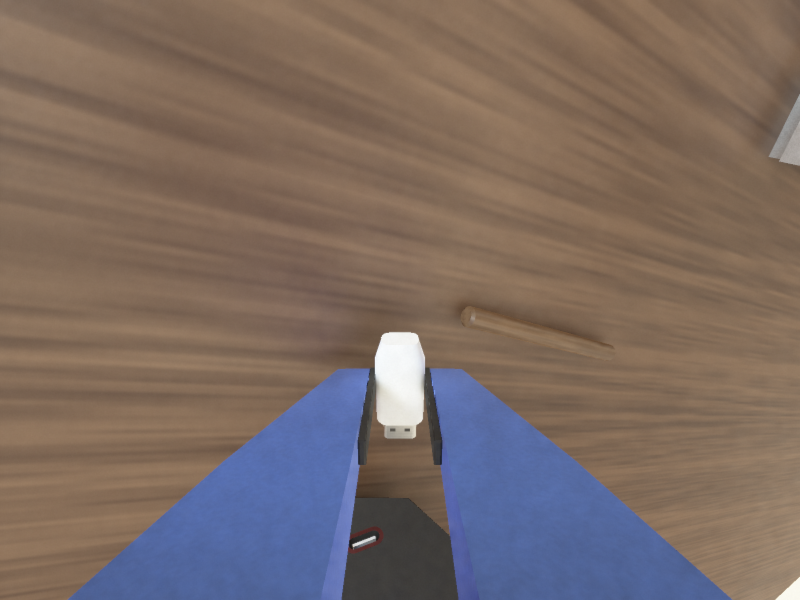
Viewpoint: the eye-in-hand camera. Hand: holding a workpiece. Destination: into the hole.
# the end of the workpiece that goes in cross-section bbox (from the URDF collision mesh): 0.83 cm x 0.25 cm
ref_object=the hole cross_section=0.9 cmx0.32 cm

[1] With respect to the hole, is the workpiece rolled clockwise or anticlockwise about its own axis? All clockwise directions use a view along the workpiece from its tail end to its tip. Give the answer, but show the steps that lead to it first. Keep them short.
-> Across its tip, its midline runs from [384, 435] to [415, 435]
Matched to the hole, that would run from [385, 440] to [414, 430]
So it's rolled about 22° clockwise
=> Clockwise

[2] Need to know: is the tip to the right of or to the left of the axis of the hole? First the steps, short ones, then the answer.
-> Tip at [400, 435], hole at [364, 539]
Gap along the axis ≈ 32.1 mm
Pushed straight in, it lands at [400, 509]
Its miss has a component of 37.1 px to the right
Scale that way ≈ 3.47 px/mm
Offset = 37.1 / 3.47 = 10.7 mm
=> Right

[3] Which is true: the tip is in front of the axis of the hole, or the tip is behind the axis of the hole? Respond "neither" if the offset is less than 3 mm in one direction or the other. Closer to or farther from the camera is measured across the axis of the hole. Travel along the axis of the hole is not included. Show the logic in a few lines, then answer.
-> Tip at [400, 435], hole at [364, 539]
Gap along the axis ≈ 32.1 mm
Pushed straight in, it lands at [400, 509]
Its miss has a component of 27.3 px away from the viewer
Scale that way ≈ 3.32 px/mm
Offset = 27.3 / 3.32 = 8.2 mm
=> Behind

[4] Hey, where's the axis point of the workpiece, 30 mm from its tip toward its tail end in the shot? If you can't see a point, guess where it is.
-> [400, 342]

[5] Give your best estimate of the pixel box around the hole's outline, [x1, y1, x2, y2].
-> [348, 530, 379, 549]

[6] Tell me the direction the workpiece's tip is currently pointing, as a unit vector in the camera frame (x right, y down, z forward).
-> [0.00, 0.85, 0.52]

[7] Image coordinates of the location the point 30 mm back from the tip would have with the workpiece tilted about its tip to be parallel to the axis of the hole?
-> [399, 342]
